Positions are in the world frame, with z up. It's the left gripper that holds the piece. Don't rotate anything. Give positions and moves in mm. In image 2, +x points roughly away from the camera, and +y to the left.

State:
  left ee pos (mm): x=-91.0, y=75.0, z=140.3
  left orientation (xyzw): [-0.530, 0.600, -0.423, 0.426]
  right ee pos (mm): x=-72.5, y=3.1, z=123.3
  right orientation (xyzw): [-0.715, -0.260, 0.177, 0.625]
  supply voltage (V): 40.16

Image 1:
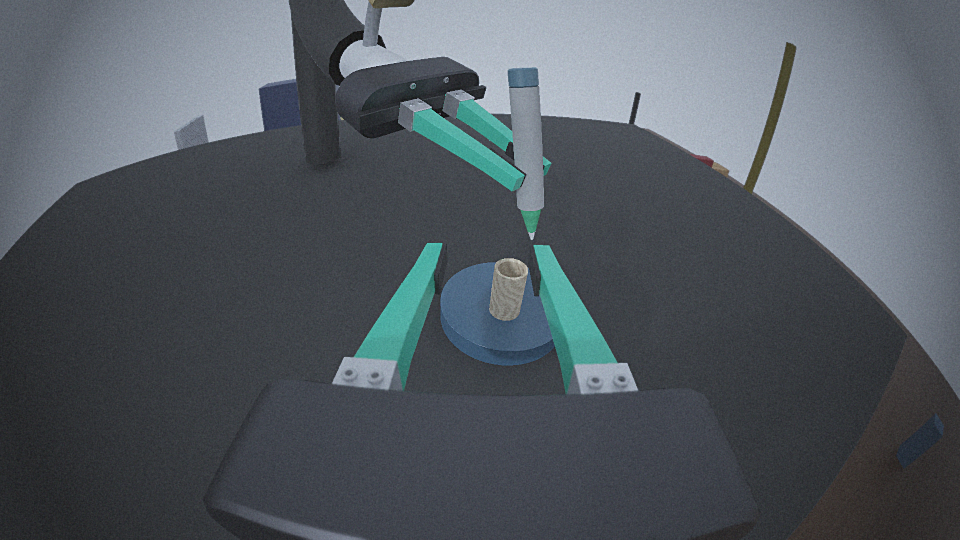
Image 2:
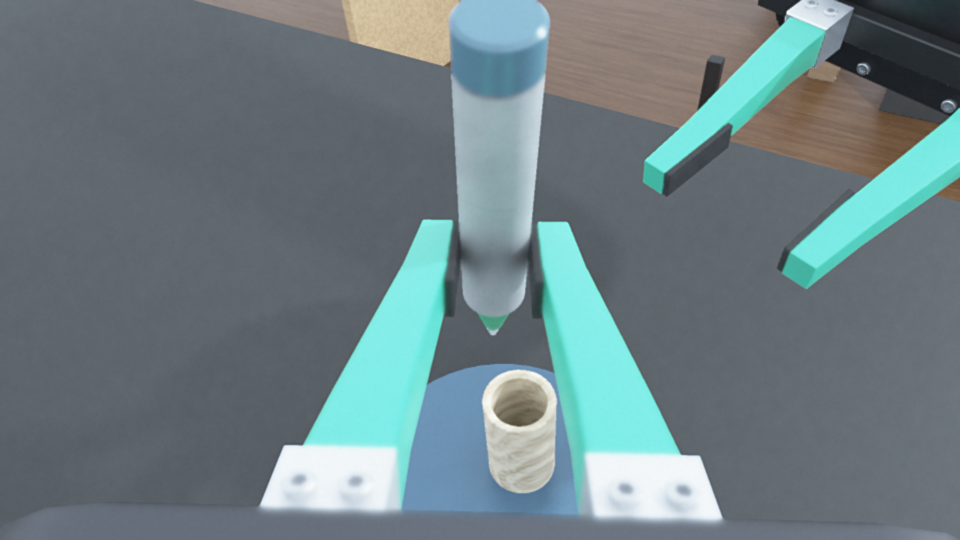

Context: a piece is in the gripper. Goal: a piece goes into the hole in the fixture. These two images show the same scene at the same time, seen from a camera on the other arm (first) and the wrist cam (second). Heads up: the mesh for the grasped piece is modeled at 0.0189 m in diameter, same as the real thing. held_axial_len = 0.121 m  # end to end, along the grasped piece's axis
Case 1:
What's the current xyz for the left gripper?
x=-91.0, y=75.0, z=140.3
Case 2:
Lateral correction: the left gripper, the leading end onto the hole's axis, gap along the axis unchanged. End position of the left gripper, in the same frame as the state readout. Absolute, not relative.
x=-100.0, y=67.5, z=140.3
